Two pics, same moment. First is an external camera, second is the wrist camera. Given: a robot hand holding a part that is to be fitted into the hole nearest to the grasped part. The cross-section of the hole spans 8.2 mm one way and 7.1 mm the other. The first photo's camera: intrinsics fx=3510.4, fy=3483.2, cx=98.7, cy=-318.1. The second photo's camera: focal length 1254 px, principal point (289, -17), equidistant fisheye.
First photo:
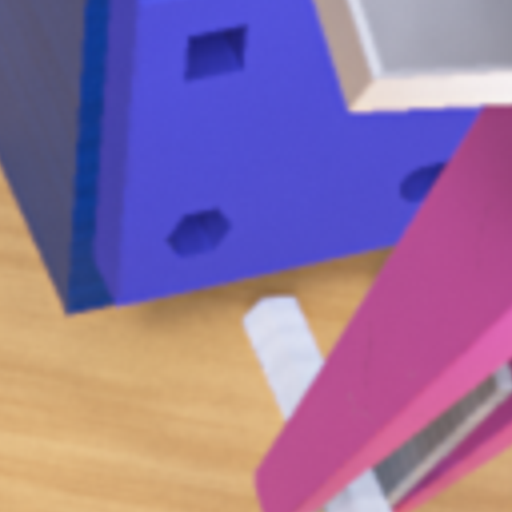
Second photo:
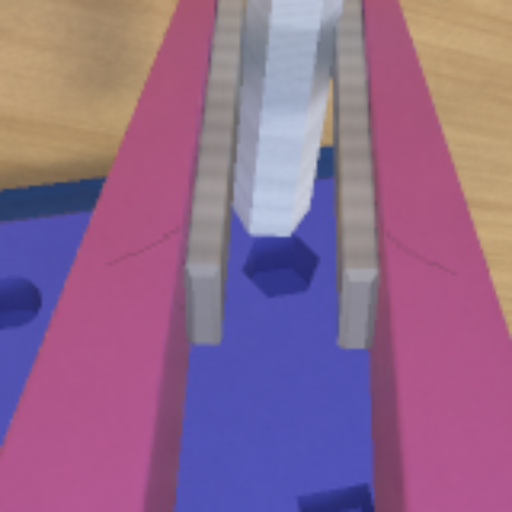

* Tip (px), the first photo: (270, 314)
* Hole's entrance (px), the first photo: (199, 233)
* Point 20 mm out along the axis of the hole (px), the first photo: (261, 359)
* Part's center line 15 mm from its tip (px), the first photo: (315, 416)
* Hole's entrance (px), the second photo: (280, 264)
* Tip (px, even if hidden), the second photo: (269, 209)
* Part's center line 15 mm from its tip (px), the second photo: (281, 111)
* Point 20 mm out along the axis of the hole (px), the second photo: (288, 158)
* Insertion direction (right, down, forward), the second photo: [-0.04, 0.66, 0.75]
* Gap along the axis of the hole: 16.5 mm
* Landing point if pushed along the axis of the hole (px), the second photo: (265, 292)
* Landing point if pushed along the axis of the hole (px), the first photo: (218, 211)
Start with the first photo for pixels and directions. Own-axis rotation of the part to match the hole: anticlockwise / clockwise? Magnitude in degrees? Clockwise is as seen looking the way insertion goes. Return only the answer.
13° anticlockwise
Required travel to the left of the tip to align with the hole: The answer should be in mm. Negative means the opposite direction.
3.1
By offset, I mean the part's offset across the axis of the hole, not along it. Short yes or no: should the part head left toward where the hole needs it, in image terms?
Yes
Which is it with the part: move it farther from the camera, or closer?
Move it farther from the camera, 1.9 mm.
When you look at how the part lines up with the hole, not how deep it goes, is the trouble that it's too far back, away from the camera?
No
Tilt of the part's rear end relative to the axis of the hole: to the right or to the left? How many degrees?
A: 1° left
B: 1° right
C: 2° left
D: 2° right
C
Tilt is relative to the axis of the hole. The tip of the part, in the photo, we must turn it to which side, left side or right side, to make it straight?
left
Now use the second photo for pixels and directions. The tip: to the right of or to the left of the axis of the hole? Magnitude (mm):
1.4 mm left
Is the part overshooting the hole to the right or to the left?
left
